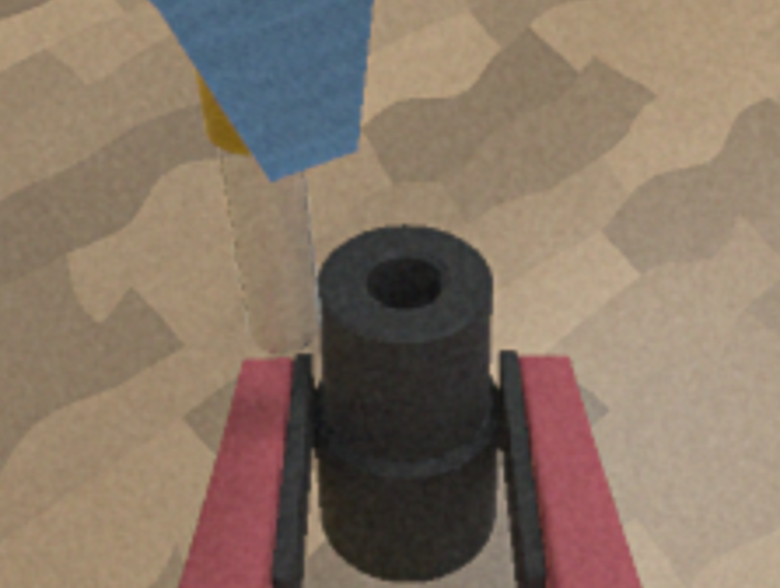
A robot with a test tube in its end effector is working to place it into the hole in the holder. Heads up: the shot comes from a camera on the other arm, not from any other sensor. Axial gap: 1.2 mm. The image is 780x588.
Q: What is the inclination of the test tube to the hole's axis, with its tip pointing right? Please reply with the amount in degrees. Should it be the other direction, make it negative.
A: 1
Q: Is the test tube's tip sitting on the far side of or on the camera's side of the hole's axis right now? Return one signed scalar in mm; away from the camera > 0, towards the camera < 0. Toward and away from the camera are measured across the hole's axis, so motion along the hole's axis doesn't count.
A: -8.4
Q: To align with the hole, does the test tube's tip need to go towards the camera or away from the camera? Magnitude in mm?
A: Away, 8.4 mm
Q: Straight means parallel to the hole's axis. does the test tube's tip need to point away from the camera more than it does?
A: no
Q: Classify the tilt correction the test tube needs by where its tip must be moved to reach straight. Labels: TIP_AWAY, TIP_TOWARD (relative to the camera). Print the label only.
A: TIP_TOWARD
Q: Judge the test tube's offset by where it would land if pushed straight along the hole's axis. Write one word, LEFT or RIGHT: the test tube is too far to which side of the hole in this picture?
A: LEFT
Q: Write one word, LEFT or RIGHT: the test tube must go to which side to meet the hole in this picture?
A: RIGHT
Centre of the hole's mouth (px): (404, 278)
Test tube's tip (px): (284, 327)
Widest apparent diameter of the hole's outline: 78 px
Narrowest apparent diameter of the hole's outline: 52 px
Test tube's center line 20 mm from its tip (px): (267, 197)
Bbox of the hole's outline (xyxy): [365, 252, 444, 304]
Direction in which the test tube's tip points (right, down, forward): [0.03, 0.78, 0.63]
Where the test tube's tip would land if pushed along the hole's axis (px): (285, 335)
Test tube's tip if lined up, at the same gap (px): (404, 270)
